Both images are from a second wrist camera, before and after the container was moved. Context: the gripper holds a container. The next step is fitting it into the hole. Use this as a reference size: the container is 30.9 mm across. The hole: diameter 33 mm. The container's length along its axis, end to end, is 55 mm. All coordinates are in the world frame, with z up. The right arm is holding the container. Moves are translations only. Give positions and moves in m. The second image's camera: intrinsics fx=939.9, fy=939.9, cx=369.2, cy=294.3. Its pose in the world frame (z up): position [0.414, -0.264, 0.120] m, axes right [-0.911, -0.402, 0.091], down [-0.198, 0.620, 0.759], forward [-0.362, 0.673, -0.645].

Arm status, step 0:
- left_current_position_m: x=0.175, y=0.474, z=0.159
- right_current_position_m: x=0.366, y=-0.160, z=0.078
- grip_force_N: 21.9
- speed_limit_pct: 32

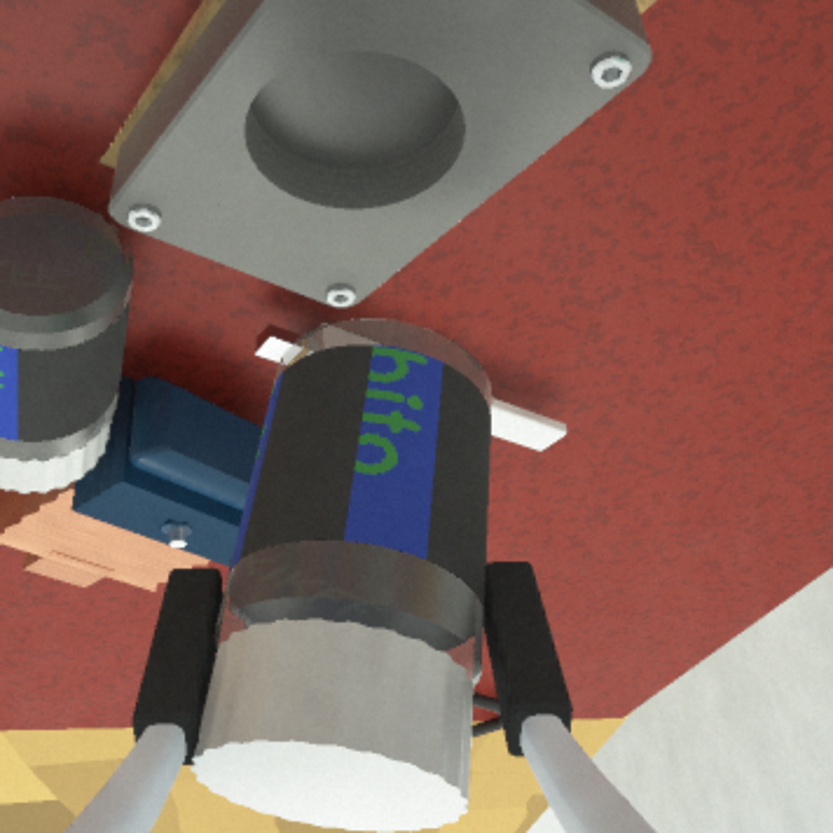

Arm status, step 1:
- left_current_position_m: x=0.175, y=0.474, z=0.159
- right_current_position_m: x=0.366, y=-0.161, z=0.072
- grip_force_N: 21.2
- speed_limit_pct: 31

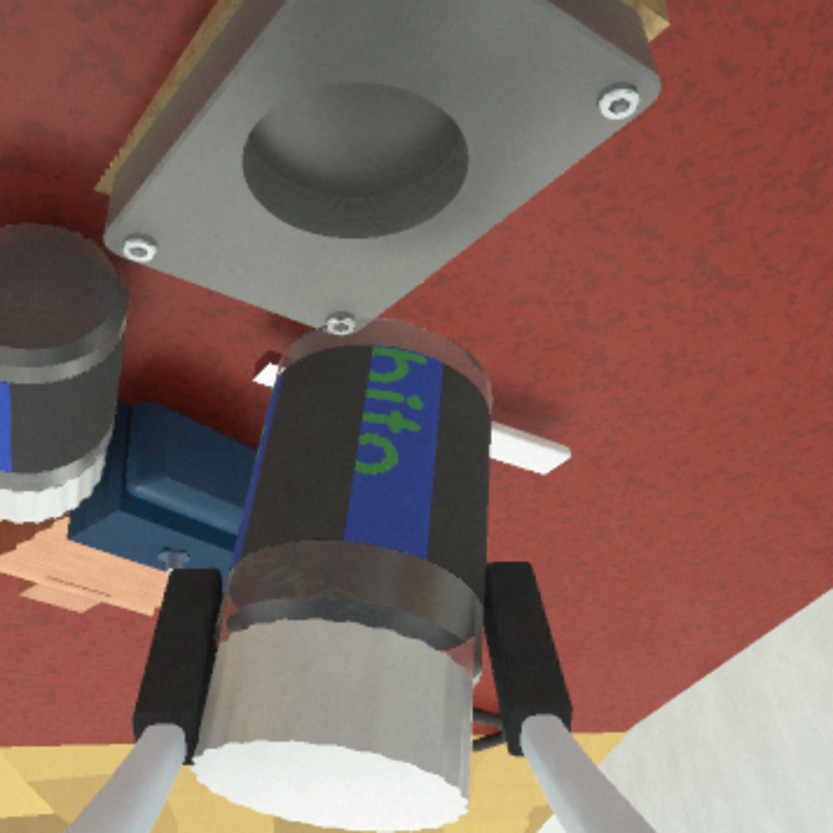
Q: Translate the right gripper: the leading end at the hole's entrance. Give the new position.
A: x=0.375, y=-0.177, z=0.047
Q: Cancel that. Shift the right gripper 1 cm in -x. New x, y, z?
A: x=0.356, y=-0.161, z=0.072
